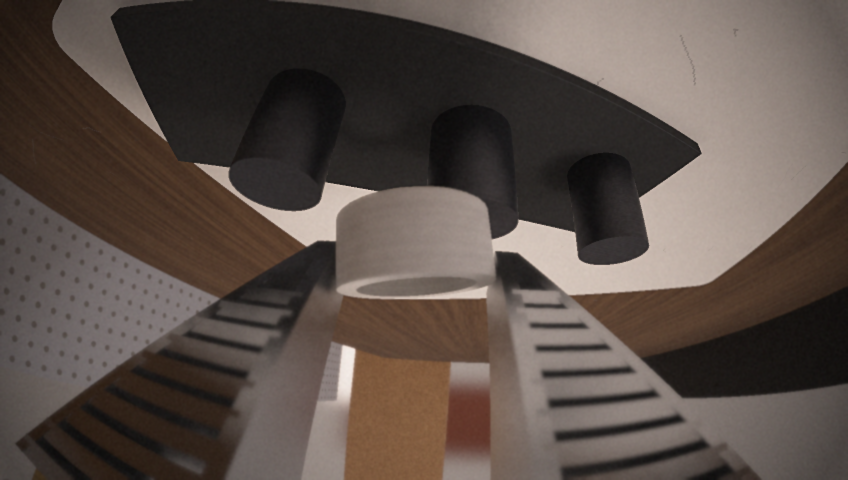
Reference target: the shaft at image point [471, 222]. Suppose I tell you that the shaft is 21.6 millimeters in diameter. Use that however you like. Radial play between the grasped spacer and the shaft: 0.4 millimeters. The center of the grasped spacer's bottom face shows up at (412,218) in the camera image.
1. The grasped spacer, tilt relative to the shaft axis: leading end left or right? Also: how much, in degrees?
Left, 7.9 degrees
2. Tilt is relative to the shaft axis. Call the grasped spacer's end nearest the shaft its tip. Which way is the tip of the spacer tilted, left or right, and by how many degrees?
Left, 7.9 degrees
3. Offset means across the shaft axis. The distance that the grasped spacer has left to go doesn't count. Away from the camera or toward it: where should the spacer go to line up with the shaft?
Away from it
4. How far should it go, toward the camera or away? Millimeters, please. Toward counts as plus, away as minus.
-9.9 mm
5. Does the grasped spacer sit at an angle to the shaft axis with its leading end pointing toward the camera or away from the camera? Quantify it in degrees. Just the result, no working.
Toward, 7.4 degrees
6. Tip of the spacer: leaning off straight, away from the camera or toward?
Toward
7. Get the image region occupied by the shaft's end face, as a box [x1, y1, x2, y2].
[424, 197, 518, 241]
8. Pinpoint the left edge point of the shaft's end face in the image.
(424,219)
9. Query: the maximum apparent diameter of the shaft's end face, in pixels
94 px
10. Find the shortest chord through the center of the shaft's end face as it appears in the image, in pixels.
43 px
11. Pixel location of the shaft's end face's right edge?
(517,225)
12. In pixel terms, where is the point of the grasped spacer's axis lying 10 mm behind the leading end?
(415,268)
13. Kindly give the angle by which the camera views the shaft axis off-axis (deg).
63.0 degrees
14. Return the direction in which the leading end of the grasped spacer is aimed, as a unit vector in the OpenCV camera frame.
[-0.07, -0.96, 0.27]
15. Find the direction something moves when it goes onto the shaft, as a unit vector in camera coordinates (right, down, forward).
[0.07, -0.92, 0.39]
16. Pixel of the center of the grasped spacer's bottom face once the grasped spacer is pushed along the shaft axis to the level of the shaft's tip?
(414,197)
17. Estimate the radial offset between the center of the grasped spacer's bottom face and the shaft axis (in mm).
16.0 mm
